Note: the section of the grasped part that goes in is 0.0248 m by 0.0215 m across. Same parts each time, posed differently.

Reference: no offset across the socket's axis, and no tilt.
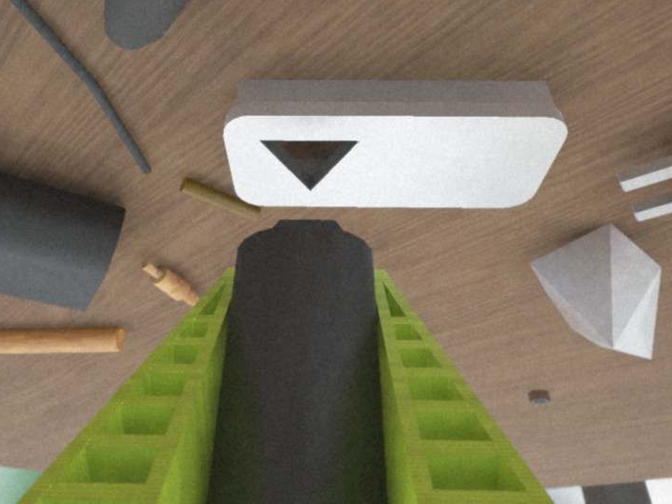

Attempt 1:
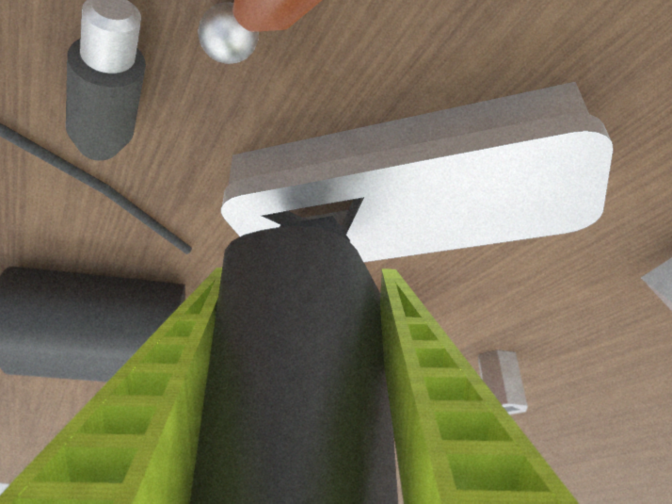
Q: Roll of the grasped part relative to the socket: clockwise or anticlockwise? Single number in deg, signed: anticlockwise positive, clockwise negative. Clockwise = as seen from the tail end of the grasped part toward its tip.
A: -1

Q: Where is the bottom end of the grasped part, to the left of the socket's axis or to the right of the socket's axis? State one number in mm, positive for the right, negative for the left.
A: -2.4
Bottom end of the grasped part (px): (311, 228)

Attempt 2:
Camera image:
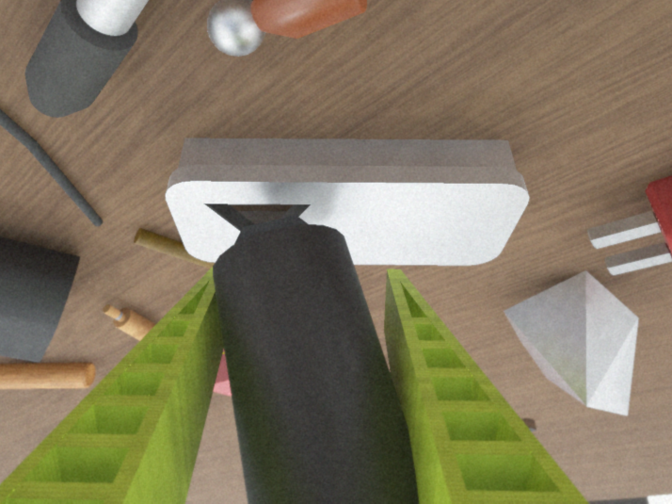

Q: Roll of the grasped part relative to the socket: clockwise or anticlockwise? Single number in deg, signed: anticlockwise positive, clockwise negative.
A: 0

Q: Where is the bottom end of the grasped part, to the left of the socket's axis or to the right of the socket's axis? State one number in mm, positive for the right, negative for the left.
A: 3.1
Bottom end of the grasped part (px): (270, 229)

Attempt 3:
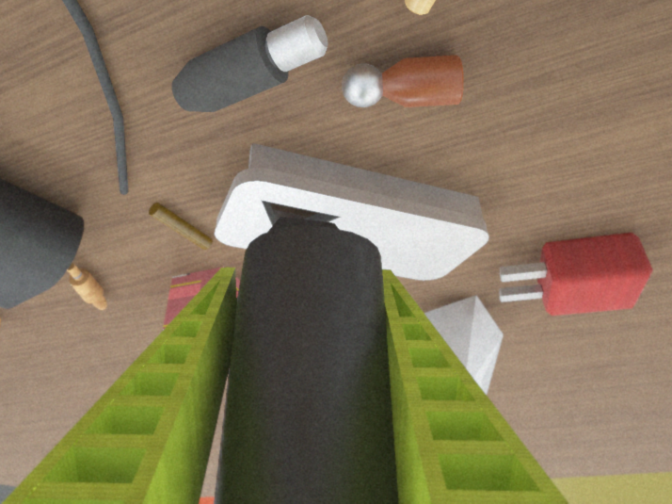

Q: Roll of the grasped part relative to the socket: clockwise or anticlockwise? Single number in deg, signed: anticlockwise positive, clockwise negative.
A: 10

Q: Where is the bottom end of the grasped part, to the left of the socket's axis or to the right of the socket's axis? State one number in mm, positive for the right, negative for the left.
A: 3.4
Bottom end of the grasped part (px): (304, 227)

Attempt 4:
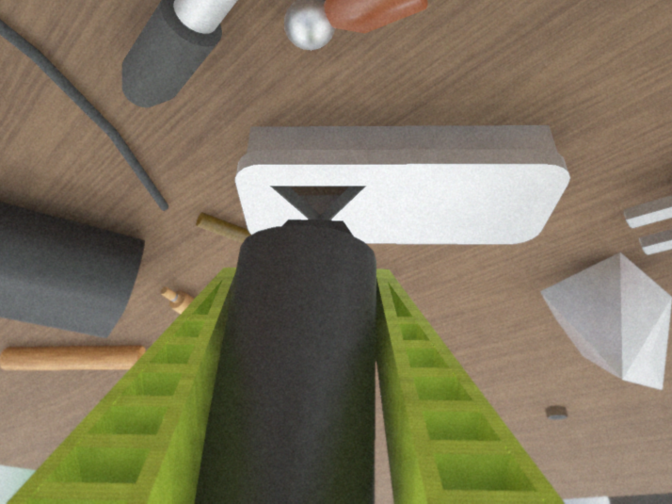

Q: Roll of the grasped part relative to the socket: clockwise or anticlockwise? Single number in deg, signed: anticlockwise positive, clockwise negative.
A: 1

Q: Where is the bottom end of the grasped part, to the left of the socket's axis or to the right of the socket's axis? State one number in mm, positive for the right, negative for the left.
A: -0.3
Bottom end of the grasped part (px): (316, 228)
